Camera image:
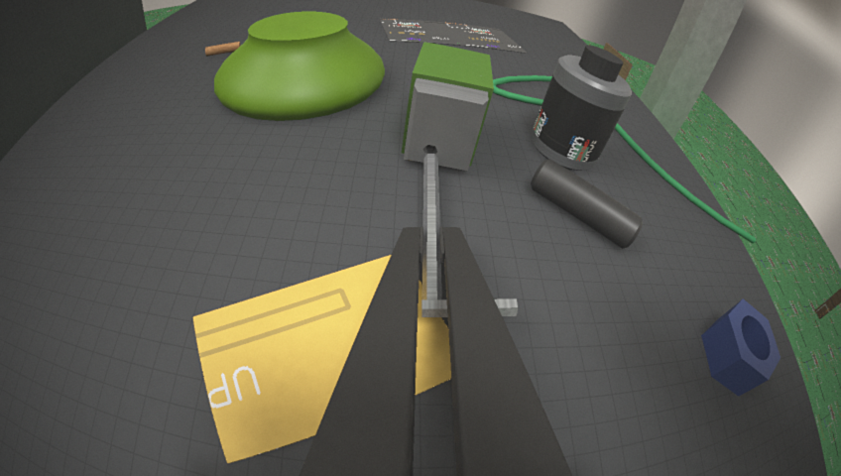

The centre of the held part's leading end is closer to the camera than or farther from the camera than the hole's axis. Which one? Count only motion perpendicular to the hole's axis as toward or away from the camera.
farther

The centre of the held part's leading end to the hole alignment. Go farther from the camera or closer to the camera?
closer

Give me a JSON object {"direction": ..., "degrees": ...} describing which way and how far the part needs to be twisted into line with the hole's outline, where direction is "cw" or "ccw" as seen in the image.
{"direction": "cw", "degrees": 9}

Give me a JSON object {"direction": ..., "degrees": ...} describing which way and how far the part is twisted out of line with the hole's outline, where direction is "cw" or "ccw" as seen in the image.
{"direction": "ccw", "degrees": 9}

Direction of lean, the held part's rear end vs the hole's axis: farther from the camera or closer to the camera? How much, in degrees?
0°

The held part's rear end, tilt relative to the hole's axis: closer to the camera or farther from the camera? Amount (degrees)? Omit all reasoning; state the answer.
0°

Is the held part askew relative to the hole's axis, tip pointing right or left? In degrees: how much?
6° left

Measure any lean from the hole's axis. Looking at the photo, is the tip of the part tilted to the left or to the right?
To the left.

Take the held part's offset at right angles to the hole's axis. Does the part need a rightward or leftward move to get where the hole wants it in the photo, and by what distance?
Leftward, 1 mm

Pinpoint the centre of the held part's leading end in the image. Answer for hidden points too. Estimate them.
(430, 157)

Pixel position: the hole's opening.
(430, 150)

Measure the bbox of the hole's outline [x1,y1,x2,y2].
[423, 144, 437, 156]

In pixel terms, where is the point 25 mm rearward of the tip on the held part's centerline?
(431, 192)

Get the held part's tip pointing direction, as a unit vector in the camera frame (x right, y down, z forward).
[0.00, -0.77, 0.64]

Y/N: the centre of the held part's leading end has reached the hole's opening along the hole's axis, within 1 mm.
yes

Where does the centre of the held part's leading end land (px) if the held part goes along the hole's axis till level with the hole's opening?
(431, 157)

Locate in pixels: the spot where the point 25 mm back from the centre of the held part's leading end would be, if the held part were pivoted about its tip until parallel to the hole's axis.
(425, 191)
